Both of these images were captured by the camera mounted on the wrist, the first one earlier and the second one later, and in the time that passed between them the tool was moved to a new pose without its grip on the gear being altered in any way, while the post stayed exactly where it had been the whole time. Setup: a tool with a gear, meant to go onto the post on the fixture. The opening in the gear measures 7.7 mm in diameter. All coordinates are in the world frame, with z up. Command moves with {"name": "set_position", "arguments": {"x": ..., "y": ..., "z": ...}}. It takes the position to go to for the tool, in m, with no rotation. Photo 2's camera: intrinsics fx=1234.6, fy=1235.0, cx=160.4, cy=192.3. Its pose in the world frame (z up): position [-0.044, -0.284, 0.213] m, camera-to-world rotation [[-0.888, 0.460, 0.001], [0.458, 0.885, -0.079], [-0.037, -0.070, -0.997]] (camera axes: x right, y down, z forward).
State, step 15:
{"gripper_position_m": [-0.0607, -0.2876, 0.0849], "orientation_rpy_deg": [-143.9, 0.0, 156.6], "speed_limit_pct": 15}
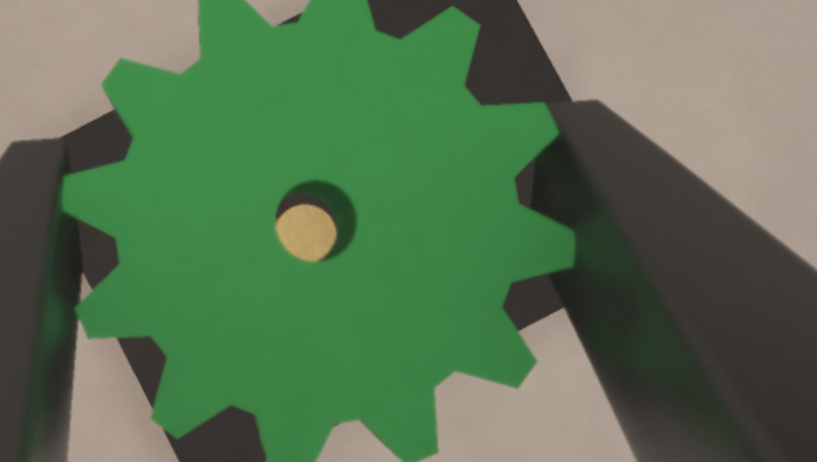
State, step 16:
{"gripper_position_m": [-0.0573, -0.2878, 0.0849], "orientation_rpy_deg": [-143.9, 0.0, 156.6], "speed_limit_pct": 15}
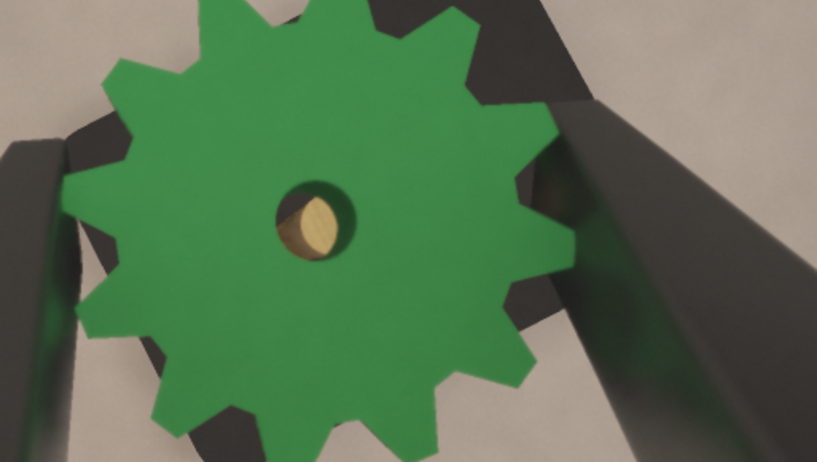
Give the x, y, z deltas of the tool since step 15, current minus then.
[0.0034, -0.0002, 0.0000]
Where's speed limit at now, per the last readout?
15%
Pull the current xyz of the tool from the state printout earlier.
[-0.0573, -0.2878, 0.0849]
